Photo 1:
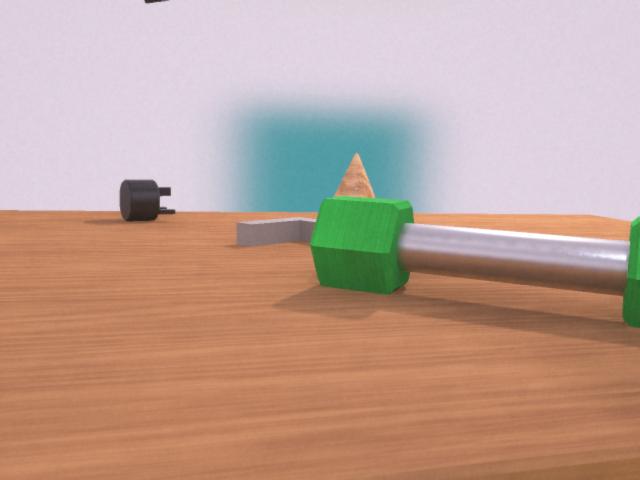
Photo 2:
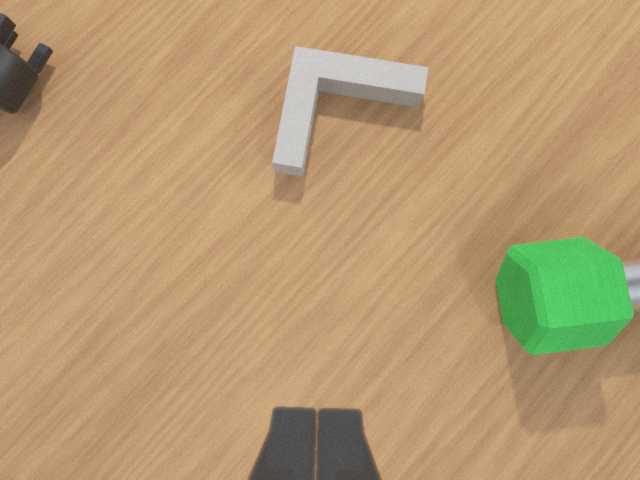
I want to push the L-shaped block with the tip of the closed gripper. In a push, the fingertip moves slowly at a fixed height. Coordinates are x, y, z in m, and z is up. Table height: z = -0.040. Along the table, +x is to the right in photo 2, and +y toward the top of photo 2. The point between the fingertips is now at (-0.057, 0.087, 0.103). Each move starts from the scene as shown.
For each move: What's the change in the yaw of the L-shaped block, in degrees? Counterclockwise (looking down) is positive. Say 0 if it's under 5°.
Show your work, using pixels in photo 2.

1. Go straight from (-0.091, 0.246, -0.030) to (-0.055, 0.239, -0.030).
Center of mass: (332, 96)
Path: (255, 53) to (323, 65)
Looking along the push, its line passes 0.016 m left of the center of mass.
Pushing on the left turns it clockwise.
Answer: -24

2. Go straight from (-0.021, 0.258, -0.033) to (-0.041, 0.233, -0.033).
Center of mass: (332, 96)
Path: (384, 35) to (349, 77)
The line of the push goes through the center of mass.
That leaves almost no lever to turn it.
Answer: 0
